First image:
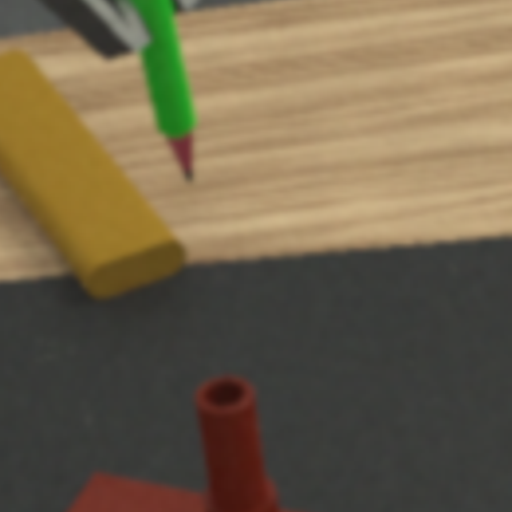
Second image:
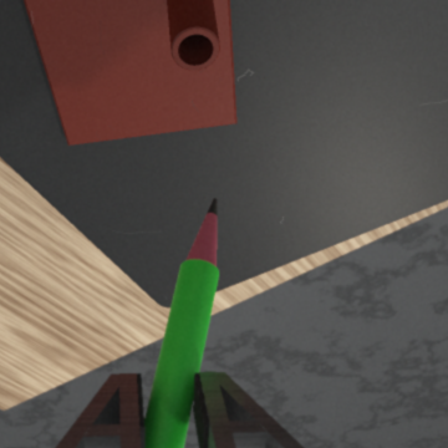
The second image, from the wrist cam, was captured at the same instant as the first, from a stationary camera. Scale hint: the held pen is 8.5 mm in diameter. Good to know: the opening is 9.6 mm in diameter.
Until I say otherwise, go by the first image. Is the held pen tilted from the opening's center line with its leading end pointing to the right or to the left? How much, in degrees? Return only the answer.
2.9 deg right
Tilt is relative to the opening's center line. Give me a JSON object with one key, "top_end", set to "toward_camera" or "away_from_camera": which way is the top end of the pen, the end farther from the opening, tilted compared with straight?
{"top_end": "toward_camera"}
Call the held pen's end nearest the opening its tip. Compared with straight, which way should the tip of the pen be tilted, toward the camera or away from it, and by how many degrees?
Toward the camera, 15.9°
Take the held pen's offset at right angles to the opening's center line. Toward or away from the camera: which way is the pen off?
Away from the camera
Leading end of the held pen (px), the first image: [189, 181]
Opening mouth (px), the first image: [224, 393]
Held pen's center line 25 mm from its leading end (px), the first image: [172, 103]
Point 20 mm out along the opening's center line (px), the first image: [213, 322]
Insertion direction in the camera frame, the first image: [0.09, 0.75, 0.65]
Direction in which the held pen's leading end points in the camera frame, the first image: [0.10, 0.54, 0.84]
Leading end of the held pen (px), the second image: [215, 199]
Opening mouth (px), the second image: [195, 50]
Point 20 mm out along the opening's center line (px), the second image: [201, 97]
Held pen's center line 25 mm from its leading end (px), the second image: [194, 292]
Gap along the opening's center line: 57.0 mm
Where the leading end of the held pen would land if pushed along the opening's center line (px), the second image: [197, 46]
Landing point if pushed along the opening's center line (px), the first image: [221, 391]
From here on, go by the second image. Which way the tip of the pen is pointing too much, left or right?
It points too much to the right.
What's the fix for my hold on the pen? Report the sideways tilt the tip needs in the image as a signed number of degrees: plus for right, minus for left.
-15.4°
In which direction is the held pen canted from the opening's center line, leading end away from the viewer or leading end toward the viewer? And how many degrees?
5.1 deg toward
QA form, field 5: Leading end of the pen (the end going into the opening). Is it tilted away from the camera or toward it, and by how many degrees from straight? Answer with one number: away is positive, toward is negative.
-5.1°
